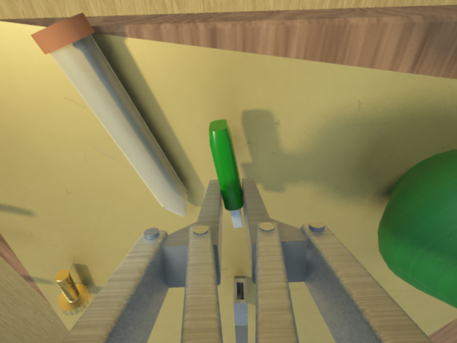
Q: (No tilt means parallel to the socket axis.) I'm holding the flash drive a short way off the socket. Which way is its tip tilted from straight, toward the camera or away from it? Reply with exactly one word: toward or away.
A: toward
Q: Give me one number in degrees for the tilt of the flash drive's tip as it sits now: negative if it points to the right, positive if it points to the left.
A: -8°
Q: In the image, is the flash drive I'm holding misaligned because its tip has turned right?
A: Yes
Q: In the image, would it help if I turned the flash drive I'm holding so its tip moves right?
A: No
